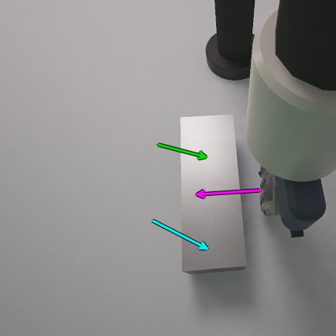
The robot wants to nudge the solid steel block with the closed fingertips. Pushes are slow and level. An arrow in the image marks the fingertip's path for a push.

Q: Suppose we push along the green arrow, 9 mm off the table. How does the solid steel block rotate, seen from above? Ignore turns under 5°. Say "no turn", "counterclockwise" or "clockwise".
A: clockwise
